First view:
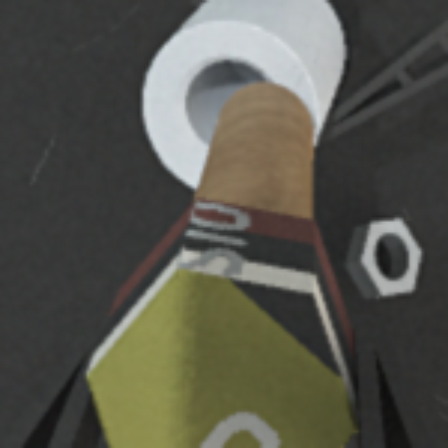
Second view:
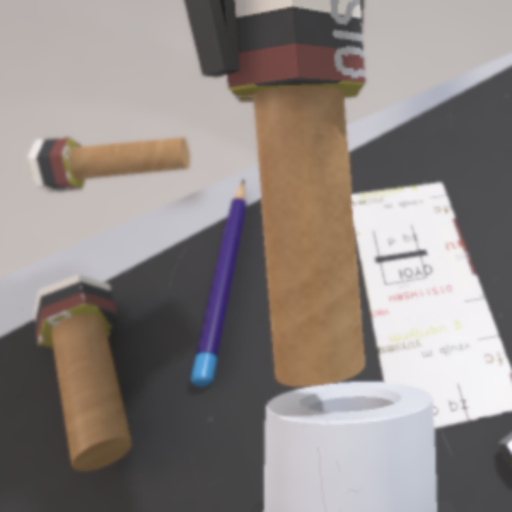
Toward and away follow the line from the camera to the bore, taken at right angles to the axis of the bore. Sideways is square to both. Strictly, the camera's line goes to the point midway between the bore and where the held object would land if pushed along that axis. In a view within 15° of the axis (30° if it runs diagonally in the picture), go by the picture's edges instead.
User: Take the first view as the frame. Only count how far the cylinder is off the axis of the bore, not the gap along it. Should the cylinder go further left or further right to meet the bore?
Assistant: left
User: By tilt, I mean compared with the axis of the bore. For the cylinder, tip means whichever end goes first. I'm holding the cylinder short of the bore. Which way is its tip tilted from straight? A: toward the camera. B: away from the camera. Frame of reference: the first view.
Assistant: B
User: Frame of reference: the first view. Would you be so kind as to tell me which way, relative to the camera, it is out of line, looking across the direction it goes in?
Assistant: Toward the camera
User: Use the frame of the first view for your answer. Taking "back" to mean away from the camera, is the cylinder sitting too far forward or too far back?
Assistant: too far forward
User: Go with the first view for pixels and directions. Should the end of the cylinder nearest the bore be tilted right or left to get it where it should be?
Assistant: right
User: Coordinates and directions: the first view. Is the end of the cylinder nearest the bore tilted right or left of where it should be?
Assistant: left
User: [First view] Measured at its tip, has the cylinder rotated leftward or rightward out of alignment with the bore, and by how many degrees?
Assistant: Leftward, 7°
